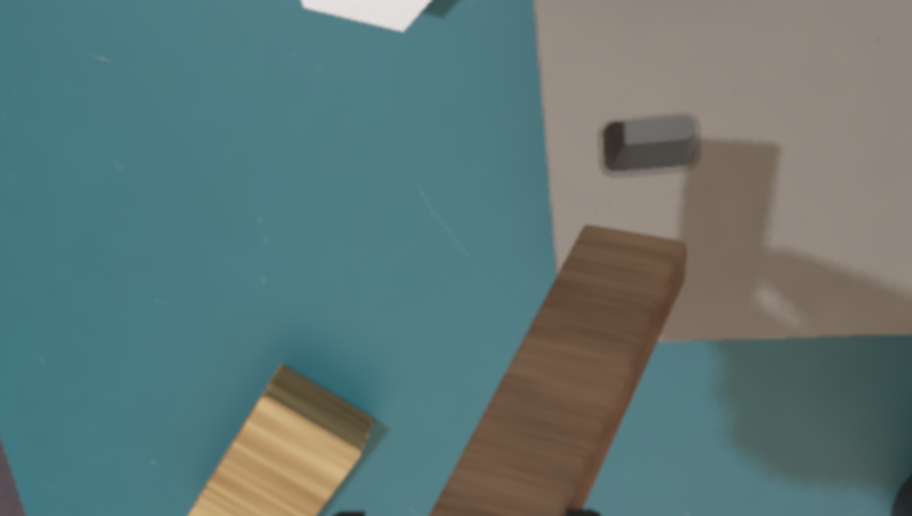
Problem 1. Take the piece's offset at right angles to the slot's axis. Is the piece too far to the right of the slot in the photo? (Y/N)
N

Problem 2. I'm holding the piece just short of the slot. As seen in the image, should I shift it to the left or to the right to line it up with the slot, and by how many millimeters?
To the right, 1.0 mm

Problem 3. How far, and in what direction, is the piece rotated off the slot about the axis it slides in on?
6 degrees clockwise

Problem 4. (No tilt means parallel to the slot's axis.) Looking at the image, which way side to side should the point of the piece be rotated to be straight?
Left

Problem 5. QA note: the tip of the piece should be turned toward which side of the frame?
Left

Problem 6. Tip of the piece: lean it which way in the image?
Left

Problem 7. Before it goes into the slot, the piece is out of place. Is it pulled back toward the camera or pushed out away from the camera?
Pulled back

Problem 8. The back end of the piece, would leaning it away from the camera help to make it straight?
No
